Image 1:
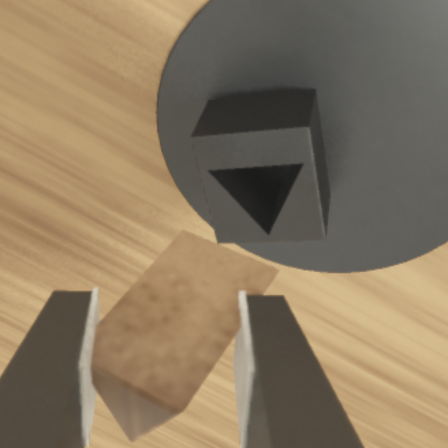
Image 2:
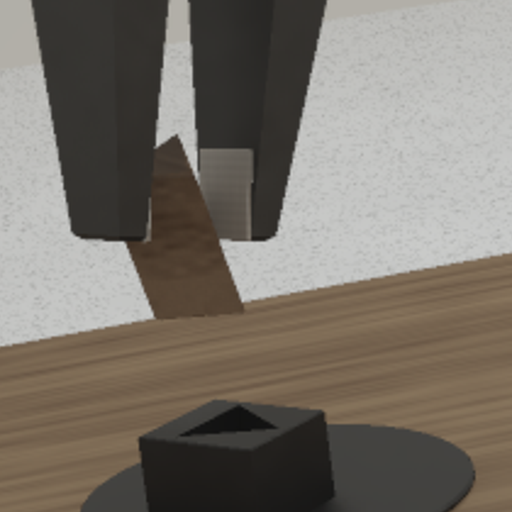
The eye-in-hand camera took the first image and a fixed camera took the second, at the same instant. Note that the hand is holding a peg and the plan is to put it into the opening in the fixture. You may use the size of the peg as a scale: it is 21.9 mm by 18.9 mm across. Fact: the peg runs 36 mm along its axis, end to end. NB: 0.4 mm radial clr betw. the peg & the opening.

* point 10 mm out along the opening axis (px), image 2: [225, 380]
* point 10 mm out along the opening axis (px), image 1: [253, 214]
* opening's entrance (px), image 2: [231, 423]
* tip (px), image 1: [230, 268]
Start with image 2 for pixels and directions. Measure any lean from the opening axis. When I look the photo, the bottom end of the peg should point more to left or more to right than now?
left
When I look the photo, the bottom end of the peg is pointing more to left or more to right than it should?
right
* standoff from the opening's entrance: 29 mm
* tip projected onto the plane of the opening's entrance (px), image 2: [227, 425]
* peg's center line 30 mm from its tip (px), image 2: [166, 186]
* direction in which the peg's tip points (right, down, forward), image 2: [0.30, 0.83, 0.47]
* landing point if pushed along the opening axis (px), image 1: [252, 191]
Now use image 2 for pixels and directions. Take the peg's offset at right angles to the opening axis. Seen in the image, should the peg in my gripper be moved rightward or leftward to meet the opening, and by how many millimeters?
Rightward, 1 mm
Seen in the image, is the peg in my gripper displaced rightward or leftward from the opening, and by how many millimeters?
Leftward, 1 mm
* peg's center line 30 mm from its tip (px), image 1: [147, 378]
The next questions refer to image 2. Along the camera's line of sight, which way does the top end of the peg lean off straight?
Toward the camera
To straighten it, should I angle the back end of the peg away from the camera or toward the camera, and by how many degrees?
Away from the camera, 15 degrees
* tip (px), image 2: [210, 301]
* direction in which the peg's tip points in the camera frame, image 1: [0.51, -0.54, 0.68]
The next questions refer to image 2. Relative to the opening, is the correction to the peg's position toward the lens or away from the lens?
Away from the lens
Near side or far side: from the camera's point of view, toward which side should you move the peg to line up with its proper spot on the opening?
Far side
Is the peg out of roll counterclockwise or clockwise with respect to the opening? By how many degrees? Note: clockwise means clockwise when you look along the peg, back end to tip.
clockwise, 15°
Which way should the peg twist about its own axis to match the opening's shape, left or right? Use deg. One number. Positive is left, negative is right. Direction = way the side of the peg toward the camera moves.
-15
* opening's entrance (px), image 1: [259, 190]
